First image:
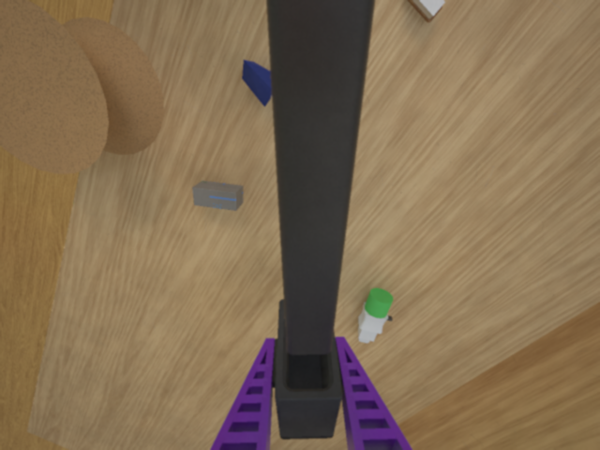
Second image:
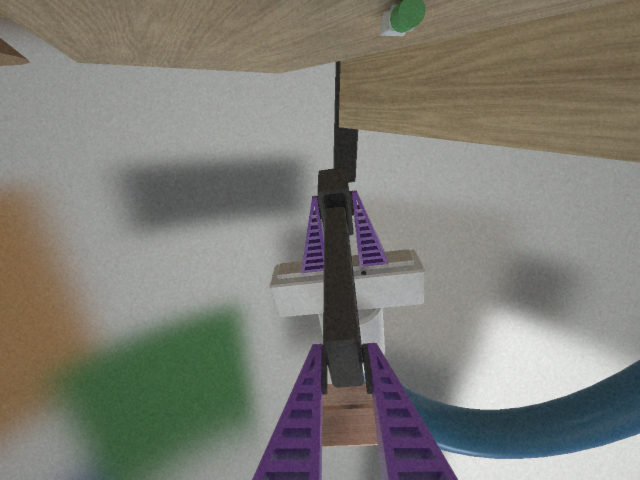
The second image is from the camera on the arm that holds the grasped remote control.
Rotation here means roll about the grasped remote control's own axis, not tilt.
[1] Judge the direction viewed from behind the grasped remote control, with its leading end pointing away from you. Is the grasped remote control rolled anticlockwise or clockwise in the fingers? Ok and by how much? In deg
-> 5.9° anticlockwise

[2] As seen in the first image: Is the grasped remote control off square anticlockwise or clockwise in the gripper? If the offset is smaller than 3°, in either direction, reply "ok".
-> anticlockwise

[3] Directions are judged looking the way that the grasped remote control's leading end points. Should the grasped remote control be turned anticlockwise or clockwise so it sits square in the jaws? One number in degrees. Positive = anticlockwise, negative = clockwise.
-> -5.9

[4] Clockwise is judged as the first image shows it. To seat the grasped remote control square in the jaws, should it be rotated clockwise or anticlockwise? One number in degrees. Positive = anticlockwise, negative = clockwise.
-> -5.9
